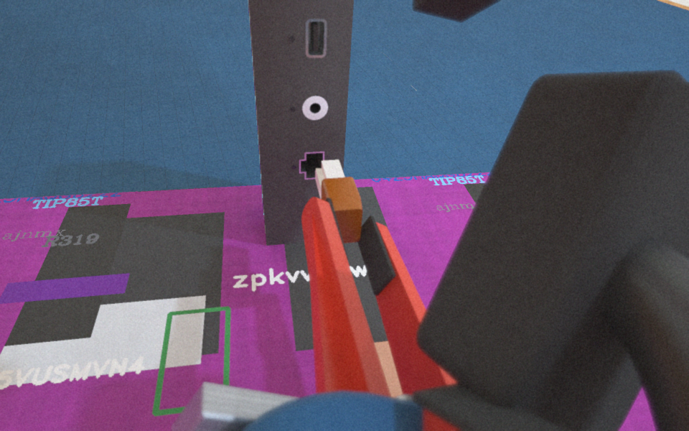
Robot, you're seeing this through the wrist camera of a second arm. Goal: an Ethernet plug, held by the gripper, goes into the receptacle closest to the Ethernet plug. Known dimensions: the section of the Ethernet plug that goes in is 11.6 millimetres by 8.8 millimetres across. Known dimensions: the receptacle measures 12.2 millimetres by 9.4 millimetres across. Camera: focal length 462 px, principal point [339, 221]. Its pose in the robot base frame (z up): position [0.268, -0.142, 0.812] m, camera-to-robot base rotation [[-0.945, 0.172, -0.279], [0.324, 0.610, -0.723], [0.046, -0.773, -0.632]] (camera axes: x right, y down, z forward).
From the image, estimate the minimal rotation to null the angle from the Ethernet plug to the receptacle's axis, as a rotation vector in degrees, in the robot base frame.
[0, 0, 0]
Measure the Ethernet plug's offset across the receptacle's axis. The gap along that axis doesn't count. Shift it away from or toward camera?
Away
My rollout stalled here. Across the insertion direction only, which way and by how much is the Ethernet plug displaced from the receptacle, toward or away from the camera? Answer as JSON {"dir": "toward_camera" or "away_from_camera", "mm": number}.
{"dir": "toward_camera", "mm": 5.8}
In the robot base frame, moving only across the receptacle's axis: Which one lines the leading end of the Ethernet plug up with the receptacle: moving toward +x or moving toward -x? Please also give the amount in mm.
+x, 3.4 mm
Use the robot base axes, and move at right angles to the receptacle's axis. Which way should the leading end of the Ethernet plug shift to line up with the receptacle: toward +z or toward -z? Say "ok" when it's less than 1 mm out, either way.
-z
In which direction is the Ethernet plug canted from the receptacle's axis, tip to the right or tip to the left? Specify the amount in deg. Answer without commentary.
0 degrees
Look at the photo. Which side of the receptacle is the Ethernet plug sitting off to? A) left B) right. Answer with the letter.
B
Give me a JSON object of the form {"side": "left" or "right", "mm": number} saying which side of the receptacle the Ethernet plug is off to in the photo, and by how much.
{"side": "right", "mm": 5.1}
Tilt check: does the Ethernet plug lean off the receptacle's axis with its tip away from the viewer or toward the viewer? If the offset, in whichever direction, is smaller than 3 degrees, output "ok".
ok
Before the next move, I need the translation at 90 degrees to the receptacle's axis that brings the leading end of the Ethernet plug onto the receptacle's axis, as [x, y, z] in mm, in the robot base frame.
[3.4, -0.5, -6.9]
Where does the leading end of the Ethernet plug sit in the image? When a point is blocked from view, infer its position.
[329, 172]
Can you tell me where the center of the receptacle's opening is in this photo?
[314, 165]
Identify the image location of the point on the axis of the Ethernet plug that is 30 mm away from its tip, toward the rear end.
[344, 221]
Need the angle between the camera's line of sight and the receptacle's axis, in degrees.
33 degrees
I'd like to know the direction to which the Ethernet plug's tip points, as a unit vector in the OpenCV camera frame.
[-0.18, -0.62, 0.76]
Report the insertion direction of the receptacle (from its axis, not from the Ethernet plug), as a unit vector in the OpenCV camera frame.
[-0.18, -0.63, 0.76]
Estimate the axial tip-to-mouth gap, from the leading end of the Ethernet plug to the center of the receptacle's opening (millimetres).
16.4 mm
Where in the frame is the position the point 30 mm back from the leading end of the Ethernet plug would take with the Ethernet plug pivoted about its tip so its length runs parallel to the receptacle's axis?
[344, 221]
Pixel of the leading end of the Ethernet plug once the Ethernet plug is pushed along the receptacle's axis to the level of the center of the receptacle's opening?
[322, 151]
